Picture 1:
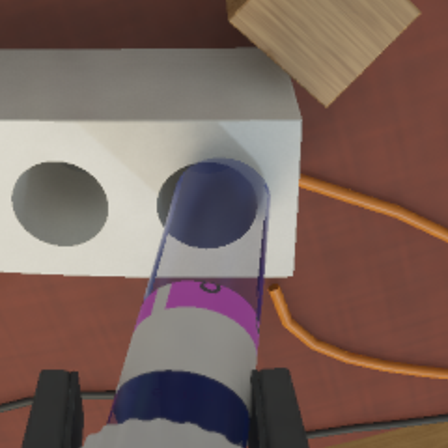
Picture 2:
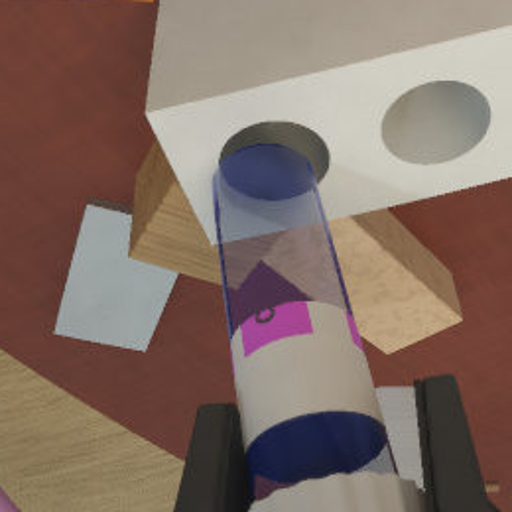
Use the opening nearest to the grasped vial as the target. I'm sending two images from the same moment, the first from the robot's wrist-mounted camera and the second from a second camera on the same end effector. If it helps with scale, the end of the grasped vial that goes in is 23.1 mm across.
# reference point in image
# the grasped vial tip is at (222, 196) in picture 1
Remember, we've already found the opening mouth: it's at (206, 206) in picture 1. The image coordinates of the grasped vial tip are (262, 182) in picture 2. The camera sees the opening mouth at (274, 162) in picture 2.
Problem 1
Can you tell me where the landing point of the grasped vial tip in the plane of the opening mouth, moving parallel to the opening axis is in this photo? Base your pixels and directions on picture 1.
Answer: (222, 193)
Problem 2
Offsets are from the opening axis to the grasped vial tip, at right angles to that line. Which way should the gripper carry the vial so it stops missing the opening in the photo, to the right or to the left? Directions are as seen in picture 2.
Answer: It should carry it to the right.
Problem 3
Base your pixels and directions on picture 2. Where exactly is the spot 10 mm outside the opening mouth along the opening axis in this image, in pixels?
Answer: (276, 195)
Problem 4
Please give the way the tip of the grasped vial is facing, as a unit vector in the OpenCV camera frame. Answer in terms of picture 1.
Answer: [0.17, -0.36, 0.92]
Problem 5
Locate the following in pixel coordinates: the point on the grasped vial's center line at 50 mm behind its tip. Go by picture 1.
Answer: (195, 340)
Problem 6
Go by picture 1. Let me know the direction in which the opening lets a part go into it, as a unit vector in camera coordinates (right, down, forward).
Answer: [0.07, -0.30, 0.95]
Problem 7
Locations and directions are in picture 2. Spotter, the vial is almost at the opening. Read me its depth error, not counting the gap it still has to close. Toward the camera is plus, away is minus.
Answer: -4.4 mm
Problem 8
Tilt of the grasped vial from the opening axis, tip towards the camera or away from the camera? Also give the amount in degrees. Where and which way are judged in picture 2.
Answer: Away, 5.3 deg
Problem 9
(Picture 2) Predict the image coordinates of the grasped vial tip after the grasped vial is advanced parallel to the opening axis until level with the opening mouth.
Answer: (262, 177)
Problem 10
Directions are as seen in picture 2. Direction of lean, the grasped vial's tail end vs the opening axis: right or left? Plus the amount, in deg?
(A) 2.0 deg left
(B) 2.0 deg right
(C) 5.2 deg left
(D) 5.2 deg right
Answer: D
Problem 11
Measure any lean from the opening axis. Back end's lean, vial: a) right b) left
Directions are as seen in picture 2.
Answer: a
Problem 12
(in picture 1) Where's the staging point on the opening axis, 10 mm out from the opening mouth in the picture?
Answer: (206, 228)
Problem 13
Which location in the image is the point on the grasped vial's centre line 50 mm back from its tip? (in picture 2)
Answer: (298, 360)
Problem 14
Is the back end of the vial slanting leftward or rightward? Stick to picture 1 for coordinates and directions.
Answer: It slants leftward.
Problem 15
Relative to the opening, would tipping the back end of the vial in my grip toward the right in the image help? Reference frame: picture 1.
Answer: Yes
